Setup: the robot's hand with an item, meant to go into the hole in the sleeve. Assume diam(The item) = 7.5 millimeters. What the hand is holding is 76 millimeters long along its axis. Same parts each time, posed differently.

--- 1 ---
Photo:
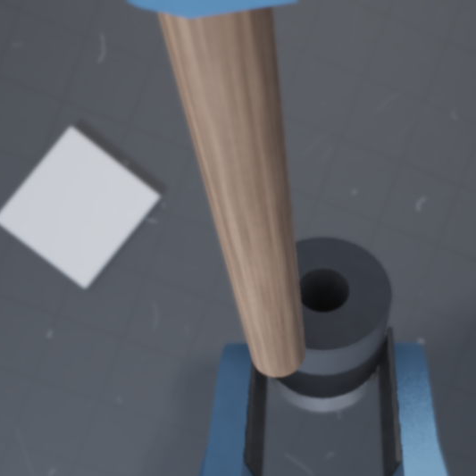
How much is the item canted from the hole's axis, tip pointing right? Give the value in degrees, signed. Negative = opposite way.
1

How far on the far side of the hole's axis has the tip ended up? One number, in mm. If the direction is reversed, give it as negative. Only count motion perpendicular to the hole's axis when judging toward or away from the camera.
-9.9

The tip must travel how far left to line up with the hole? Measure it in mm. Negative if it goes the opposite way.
-7.0

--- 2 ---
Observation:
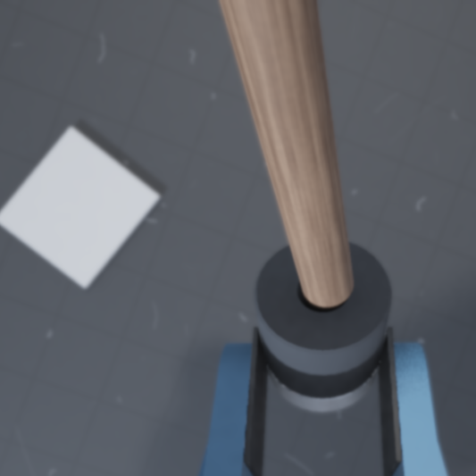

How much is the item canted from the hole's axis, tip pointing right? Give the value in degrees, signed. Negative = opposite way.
6

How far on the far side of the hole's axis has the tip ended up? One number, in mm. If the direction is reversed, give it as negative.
-1.1

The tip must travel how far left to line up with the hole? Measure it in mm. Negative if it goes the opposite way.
0.7

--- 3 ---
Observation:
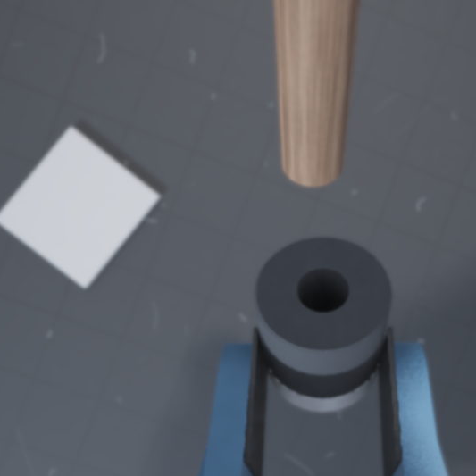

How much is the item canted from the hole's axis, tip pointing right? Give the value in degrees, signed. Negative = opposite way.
-2

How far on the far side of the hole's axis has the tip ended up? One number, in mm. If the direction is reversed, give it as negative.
3.4

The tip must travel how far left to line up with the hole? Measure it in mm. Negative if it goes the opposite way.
-1.2

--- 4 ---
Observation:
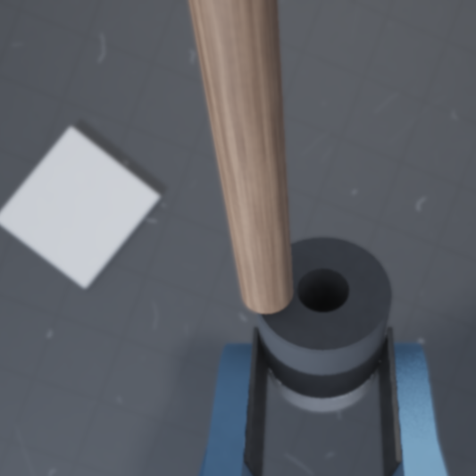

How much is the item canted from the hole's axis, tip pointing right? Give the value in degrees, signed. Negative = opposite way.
-1

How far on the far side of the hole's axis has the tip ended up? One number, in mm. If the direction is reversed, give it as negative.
-0.9

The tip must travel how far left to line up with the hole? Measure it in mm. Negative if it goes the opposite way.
-8.2
